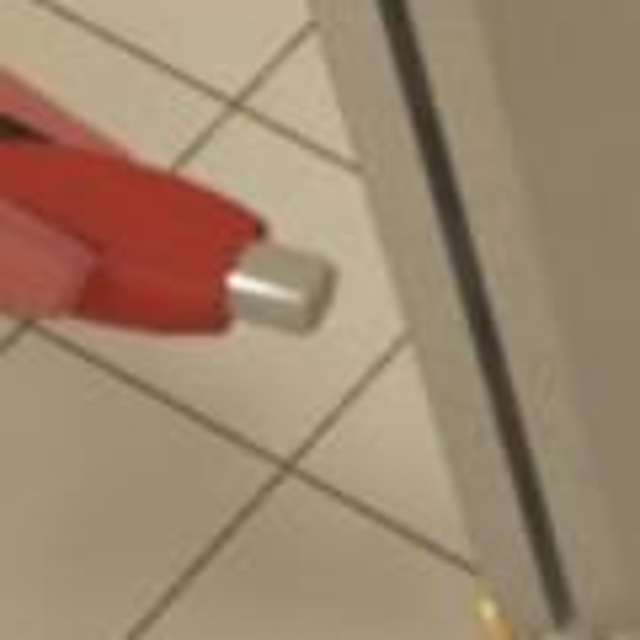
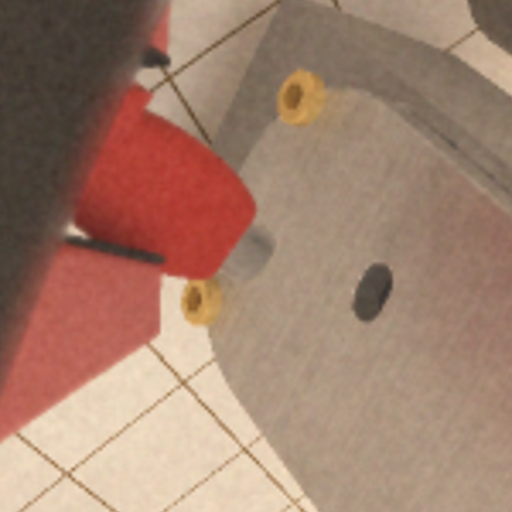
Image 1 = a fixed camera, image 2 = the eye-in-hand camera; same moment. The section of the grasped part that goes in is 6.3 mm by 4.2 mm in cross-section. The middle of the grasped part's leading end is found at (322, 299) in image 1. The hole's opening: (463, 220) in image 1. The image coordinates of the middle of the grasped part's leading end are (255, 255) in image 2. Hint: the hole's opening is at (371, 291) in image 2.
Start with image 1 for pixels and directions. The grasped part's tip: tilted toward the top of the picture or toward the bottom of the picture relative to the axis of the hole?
Down
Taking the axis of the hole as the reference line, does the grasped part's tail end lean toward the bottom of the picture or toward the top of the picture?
Up
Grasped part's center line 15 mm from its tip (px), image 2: (160, 198)
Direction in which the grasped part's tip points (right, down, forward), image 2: [0.45, 0.27, 0.85]
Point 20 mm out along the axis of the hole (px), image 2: (212, 271)
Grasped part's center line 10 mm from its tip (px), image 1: (185, 261)
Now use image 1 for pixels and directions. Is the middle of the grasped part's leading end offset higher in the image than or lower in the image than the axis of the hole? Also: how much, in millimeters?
4.9 mm lower
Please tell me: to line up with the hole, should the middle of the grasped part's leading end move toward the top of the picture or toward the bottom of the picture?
Up
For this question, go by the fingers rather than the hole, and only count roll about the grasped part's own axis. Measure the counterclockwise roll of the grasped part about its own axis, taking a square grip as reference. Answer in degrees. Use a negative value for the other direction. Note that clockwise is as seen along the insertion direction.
-33
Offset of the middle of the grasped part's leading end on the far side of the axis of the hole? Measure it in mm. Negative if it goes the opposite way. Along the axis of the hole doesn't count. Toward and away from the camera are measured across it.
4.3
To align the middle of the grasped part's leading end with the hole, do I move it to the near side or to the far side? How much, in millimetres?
4.3 mm to the near side
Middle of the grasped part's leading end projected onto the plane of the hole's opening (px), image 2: (334, 267)
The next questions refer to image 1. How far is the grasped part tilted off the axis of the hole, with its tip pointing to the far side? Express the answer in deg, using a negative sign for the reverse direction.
-9
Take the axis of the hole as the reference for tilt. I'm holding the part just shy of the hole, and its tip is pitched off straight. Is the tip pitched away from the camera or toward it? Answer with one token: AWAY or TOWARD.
TOWARD
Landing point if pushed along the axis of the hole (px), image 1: (478, 291)
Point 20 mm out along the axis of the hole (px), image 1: (167, 235)
